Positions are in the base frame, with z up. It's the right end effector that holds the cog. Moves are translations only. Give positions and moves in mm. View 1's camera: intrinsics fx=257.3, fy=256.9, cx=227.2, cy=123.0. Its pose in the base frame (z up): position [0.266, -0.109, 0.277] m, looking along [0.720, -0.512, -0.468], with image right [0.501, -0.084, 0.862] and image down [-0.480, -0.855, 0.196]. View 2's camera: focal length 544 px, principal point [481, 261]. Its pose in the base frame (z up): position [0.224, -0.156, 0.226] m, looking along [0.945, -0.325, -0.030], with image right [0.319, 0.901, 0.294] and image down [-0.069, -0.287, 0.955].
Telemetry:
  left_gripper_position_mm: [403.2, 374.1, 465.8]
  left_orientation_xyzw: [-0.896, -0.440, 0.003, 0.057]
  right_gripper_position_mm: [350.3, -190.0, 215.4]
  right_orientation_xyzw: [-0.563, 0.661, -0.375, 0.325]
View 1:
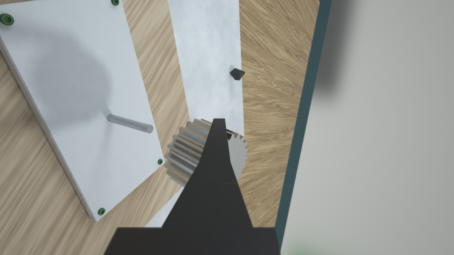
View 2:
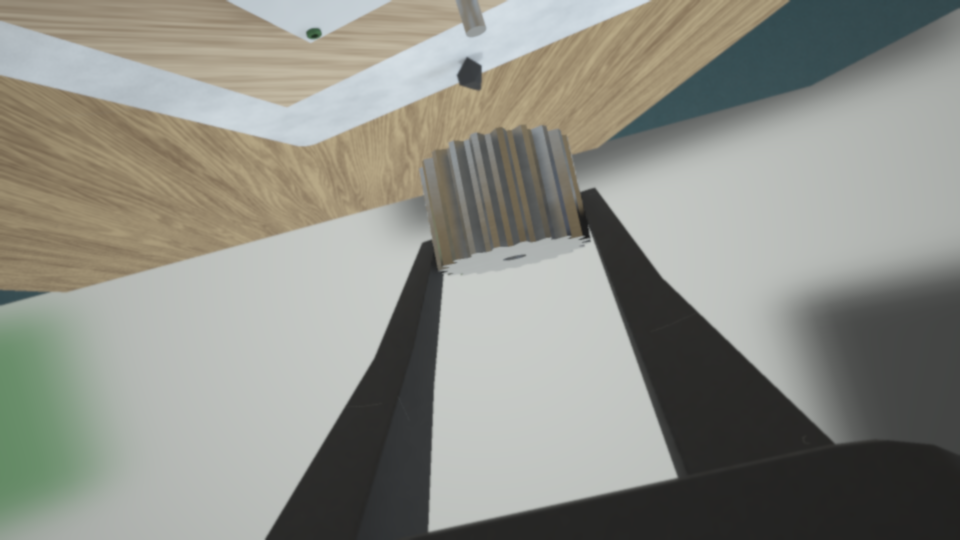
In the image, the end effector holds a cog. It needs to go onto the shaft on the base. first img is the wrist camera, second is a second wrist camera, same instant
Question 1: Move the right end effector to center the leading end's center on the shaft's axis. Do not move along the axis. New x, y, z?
[352.1, -185.4, 215.4]
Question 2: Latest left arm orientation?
[-0.896, -0.440, 0.003, 0.057]
